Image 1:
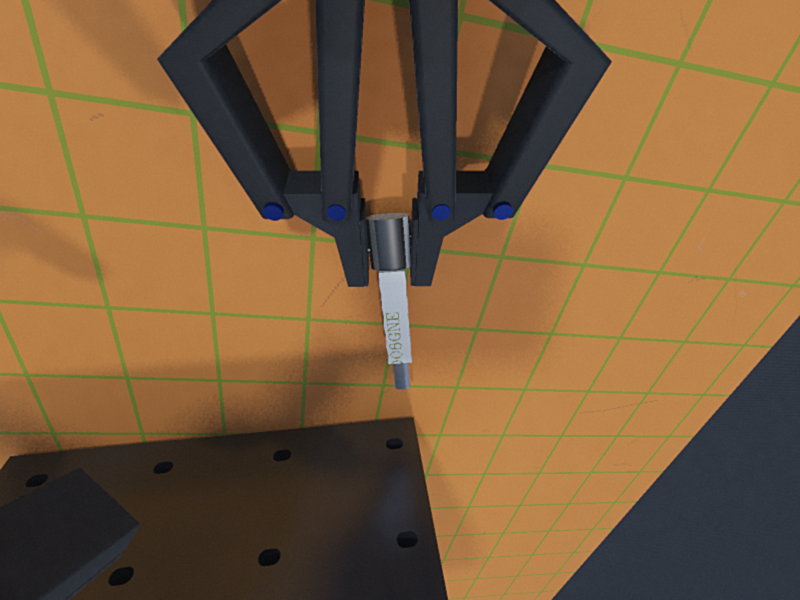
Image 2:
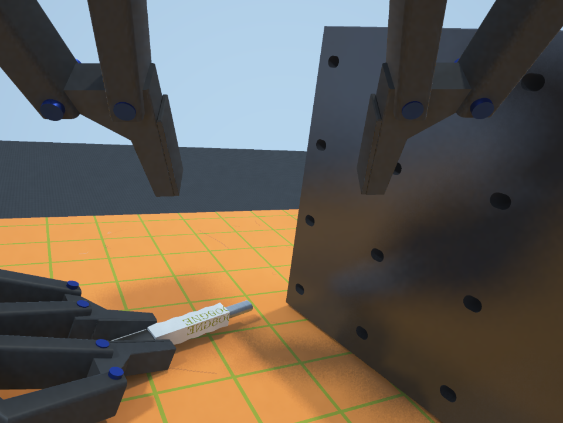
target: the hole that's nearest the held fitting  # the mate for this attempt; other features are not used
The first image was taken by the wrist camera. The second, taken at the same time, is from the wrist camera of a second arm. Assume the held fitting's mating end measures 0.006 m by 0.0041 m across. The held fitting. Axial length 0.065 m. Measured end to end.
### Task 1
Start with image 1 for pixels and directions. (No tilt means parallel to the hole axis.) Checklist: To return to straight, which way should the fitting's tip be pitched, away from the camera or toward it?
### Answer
The tip should be pitched 2.3° away from the camera.
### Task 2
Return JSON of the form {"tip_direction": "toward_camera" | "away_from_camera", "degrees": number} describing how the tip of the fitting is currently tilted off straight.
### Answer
{"tip_direction": "toward_camera", "degrees": 2.3}
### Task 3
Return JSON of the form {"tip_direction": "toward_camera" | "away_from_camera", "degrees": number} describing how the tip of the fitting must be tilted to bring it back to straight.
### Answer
{"tip_direction": "away_from_camera", "degrees": 2.3}
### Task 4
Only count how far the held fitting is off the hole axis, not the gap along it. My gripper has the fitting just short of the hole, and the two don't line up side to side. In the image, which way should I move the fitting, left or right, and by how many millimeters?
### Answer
Left, 3 mm
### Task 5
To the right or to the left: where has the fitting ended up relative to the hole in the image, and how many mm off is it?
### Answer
To the right, 3 mm
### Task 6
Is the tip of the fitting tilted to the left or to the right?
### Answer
The tip is tilted to the right.
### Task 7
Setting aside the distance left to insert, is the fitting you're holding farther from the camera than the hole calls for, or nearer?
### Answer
Farther
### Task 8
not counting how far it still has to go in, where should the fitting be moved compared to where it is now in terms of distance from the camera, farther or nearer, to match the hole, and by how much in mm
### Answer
nearer, 5 mm
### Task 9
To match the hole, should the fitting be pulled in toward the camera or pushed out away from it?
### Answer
Pulled in
